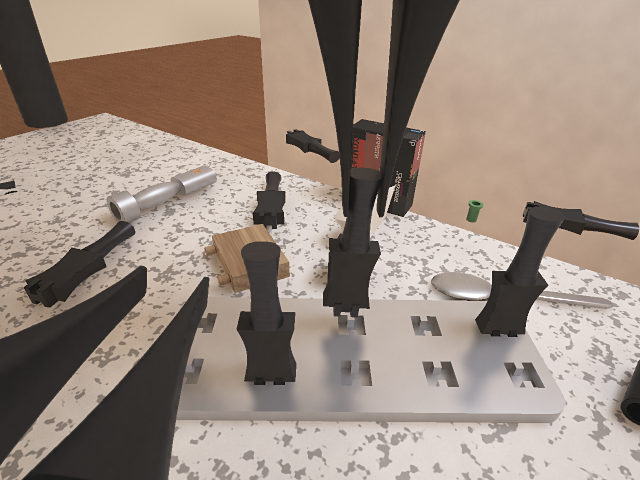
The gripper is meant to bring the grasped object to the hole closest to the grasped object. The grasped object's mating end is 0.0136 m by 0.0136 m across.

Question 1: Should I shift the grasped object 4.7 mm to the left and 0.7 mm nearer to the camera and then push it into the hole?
Not yet. That move goes the wrong way. Swing the grasped object's top 3° to the left, pivoting on its lower end. Move the grasped object 4.7 mm to the right and 0.7 mm nearer to the camera. Then slide it straight in.
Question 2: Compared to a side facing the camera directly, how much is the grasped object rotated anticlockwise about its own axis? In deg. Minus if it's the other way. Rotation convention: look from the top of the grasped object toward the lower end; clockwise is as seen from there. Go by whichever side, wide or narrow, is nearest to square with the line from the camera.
+9
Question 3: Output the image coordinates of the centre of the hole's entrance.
(351, 324)
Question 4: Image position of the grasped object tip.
(344, 308)
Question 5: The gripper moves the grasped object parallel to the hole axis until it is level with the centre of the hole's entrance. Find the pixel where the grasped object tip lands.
(343, 323)
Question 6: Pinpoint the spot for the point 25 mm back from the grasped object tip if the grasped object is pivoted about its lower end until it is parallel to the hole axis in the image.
(347, 274)
